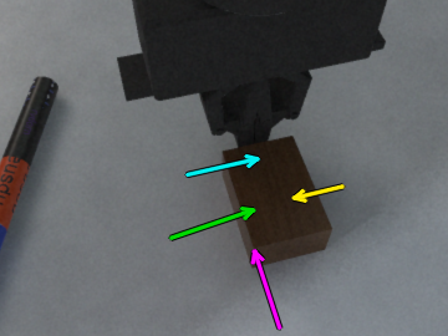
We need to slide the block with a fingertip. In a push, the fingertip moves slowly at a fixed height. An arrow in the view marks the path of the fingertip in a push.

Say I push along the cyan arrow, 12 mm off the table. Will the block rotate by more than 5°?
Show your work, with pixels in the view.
The push goes from (187, 174) to (257, 158).
In the view, it goes mostly right.
The center of mass is at (272, 199).
The push's line passes above the center of mass.
Pushing right, above the center of mass, turns it clockwise.
Answer: Yes.
